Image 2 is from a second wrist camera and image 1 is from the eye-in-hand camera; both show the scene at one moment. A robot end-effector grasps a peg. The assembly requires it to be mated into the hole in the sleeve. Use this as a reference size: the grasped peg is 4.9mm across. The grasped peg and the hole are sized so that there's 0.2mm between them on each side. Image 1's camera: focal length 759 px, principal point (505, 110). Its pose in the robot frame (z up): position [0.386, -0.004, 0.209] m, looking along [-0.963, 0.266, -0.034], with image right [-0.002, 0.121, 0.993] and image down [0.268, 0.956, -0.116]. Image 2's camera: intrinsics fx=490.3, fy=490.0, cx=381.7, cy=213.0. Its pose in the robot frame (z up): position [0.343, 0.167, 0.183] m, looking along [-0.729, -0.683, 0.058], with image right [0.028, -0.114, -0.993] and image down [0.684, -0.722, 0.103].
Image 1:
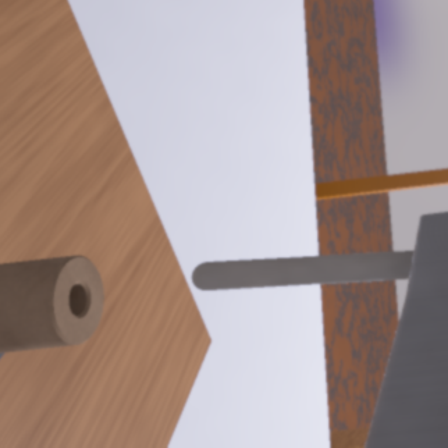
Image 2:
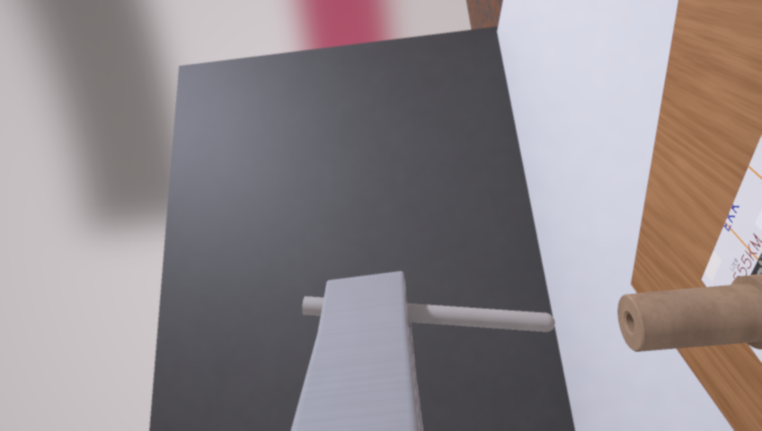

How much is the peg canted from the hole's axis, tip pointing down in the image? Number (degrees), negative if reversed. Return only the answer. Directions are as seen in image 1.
-3.1

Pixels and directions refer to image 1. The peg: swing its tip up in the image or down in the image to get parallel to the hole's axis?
Down

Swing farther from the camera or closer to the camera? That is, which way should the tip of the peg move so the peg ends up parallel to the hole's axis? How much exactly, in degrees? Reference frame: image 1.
8.7° farther

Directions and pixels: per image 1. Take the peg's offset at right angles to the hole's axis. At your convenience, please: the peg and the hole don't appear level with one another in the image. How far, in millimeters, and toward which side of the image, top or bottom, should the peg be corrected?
Toward the bottom, 1.6 mm

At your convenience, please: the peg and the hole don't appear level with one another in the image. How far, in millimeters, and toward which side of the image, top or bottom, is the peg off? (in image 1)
Toward the top, 1.6 mm

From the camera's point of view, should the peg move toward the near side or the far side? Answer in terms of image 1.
Toward the near side.

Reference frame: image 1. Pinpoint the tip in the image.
(192, 277)

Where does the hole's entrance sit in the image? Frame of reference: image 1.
(80, 299)

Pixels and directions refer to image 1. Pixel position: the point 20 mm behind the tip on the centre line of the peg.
(312, 270)

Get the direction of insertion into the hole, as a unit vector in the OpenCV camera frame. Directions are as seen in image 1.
[-0.99, 0.12, 0.03]

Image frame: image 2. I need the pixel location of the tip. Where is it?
(554, 322)

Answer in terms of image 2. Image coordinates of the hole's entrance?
(629, 322)

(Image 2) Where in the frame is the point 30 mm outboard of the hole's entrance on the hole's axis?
(513, 333)

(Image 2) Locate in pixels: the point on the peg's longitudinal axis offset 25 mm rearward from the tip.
(460, 316)

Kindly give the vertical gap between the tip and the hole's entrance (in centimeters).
1.84

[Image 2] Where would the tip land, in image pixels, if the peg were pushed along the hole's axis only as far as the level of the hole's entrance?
(624, 316)

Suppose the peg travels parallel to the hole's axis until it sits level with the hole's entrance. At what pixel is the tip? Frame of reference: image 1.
(86, 288)
